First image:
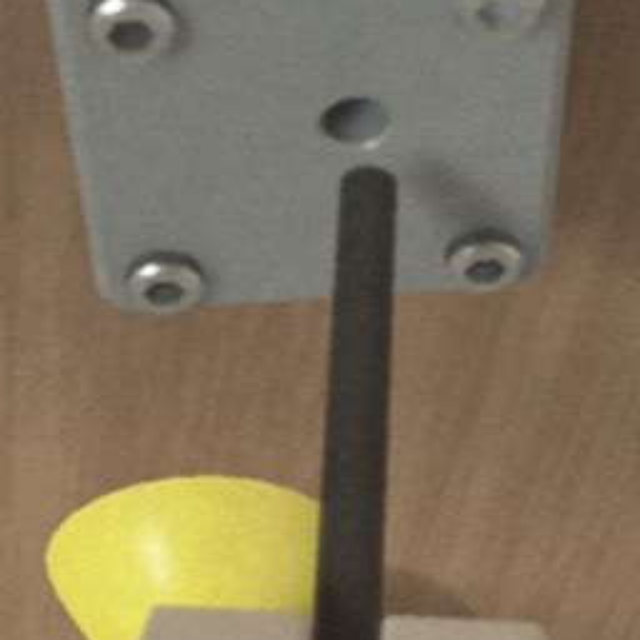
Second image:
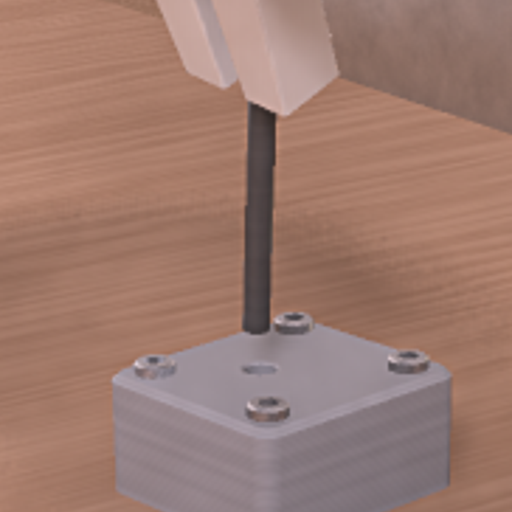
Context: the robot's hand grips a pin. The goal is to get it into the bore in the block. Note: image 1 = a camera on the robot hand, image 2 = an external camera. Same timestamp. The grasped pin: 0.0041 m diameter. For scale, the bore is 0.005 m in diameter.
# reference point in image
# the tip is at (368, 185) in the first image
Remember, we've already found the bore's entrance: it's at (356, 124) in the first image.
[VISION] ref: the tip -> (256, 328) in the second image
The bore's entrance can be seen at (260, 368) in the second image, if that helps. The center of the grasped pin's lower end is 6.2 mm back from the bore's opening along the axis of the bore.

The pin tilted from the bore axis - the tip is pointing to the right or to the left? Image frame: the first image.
right
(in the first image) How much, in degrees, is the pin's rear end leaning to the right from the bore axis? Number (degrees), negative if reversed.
-6.5
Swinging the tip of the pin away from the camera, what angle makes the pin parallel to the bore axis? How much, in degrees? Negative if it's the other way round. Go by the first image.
-3.4
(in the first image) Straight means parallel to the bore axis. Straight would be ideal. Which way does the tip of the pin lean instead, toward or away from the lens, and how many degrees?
Away from the lens, 3.4°
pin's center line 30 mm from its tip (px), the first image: (350, 548)
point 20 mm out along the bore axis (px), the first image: (380, 349)
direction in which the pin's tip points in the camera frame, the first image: [0.04, -0.72, 0.69]
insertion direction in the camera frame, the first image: [-0.08, -0.75, 0.65]
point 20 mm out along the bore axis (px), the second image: (258, 238)
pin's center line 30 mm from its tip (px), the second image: (261, 137)
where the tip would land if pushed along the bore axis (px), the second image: (256, 368)
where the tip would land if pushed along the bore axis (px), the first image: (361, 120)
